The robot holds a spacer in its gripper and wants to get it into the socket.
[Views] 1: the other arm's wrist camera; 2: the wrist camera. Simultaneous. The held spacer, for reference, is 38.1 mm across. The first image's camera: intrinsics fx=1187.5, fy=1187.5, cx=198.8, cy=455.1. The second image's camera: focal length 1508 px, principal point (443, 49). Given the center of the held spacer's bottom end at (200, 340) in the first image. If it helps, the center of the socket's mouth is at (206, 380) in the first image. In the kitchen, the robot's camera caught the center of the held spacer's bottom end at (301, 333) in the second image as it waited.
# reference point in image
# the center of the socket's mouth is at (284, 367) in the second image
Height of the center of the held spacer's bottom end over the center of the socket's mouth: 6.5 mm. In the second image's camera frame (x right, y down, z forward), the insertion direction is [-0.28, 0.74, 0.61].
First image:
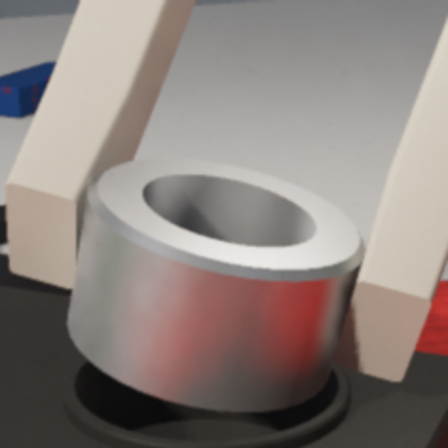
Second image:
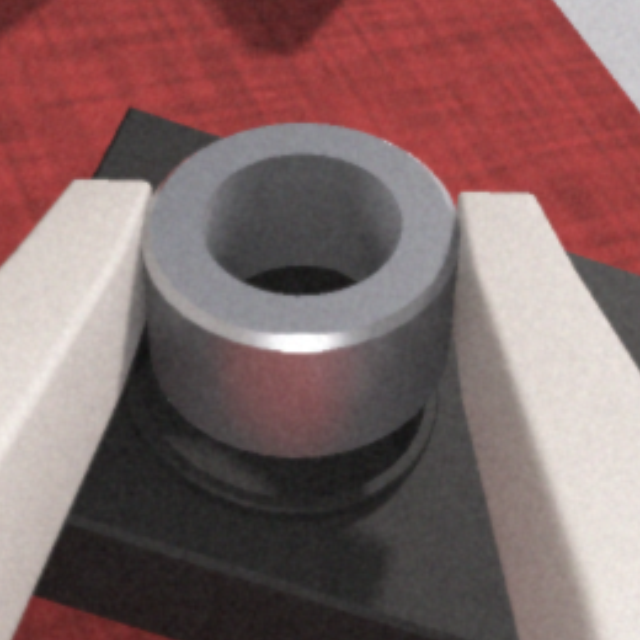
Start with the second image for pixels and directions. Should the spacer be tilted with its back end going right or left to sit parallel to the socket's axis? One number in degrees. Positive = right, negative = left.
12

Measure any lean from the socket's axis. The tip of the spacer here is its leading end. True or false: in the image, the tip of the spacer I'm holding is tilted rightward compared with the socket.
True

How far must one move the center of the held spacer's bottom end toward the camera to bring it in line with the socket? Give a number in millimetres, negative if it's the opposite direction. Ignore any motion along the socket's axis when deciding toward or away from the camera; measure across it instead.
0.8

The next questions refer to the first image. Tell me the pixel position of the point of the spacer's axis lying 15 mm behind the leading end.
(222, 244)

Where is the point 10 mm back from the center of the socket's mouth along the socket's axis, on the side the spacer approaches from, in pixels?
(206, 316)

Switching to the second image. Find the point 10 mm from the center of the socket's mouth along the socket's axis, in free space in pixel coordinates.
(300, 319)

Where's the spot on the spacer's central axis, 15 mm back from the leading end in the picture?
(302, 251)

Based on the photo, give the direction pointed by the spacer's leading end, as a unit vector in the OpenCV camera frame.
[-0.07, 0.79, 0.62]

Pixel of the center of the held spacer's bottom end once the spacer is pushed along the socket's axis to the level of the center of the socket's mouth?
(290, 364)

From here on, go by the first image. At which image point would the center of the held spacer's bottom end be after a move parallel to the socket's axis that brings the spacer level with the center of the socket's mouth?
(200, 381)

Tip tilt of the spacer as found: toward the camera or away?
As found, the tip is tilted 4° away from the camera.

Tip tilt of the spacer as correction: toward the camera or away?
As correction, the tip should be tilted 4° toward the camera.
